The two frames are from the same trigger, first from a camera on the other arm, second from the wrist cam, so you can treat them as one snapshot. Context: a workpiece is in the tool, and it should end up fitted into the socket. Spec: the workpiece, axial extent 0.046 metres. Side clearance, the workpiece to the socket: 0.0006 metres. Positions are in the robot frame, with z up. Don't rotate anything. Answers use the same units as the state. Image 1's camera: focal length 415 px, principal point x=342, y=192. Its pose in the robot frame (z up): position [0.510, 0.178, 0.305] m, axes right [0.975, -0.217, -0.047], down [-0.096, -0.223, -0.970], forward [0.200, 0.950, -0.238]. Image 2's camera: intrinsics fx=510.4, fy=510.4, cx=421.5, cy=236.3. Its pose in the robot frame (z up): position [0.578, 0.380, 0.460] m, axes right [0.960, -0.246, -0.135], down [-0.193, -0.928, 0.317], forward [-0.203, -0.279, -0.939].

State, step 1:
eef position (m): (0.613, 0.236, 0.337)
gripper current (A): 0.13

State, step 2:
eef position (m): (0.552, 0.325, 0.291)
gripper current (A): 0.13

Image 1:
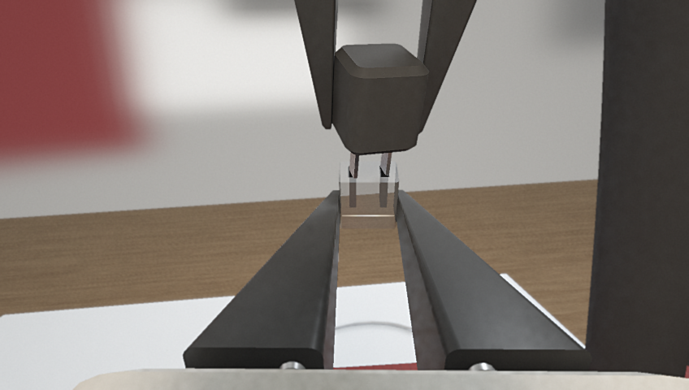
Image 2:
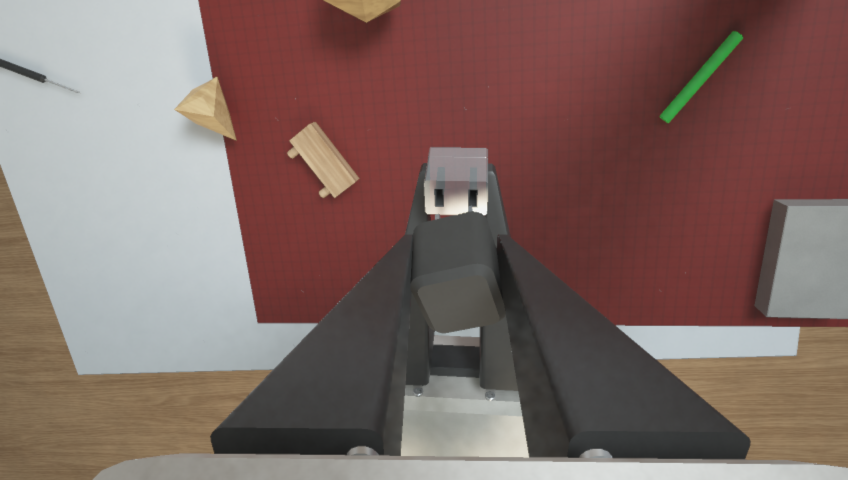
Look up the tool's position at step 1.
(0.613, 0.236, 0.337)

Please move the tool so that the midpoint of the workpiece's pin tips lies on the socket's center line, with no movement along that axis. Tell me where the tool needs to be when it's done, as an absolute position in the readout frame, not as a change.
(0.553, 0.330, 0.293)
